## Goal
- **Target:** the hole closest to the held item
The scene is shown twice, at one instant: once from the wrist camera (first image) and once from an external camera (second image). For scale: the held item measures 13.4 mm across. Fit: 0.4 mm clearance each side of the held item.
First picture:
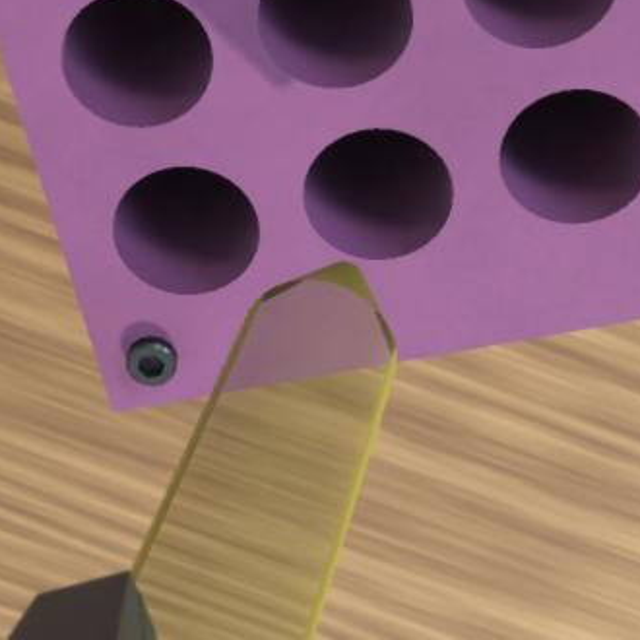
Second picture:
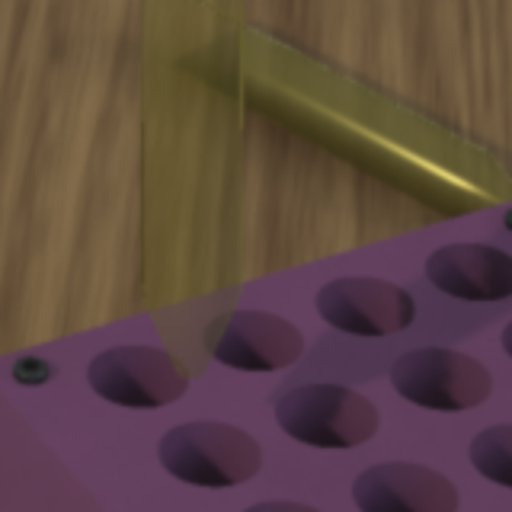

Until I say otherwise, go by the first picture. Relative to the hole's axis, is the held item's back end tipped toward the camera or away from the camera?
Toward
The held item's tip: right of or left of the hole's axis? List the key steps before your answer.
Tip at (345, 277), hole at (378, 195)
Gap along the axis ≈ 11.0 mm
Pushed straight in, it lands at (342, 215)
Its miss has a component of 36.4 px left
Scale that way ≈ 10.6 px/mm
Offset = 36.4 / 10.6 = 3.4 mm
Final answer: Left
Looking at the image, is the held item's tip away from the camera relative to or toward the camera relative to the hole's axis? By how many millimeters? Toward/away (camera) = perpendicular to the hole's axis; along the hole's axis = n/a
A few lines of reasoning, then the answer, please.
The first picture: tip at (345, 277), hole at (378, 195)
The second picture: tip at (190, 374), hole at (210, 453)
Let g be the gap along the axis, d the offset away from the first picture's camera, and s the offset to the right in the first picture
s ≈ -3.4 mm
In the first picture it looks 7.1 mm out along the axis: 0.49 g + 0.87 d + 0.02 s = 7.1
In the second picture it looks 10.1 mm out along the axis: 0.79 g - 0.26 d - 0.55 s = 10.1
Solving: g = 11.1 mm, d = 2.0 mm
Final answer: 2.0 mm away
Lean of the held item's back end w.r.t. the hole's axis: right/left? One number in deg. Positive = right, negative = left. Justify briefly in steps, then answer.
Tip at (345, 277)
30 mm back along its center line: (270, 476)
If it were straight, that would be at (355, 489)
The difference has a component of 84.7 px left
At about 13.21 px/mm, that's 84.7 / 13.21 = 6.4 mm
Its back end leans asin(6.4 / 30) = 12° that way, so its tip points right
Final answer: -12
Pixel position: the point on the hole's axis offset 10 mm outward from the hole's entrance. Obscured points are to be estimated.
(382, 250)
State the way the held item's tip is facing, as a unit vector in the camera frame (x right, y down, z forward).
[0.28, -0.35, 0.89]
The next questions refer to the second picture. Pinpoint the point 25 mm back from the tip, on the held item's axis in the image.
(191, 198)
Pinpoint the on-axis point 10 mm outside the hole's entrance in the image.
(214, 392)
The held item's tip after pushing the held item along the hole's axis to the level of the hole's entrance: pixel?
(186, 441)
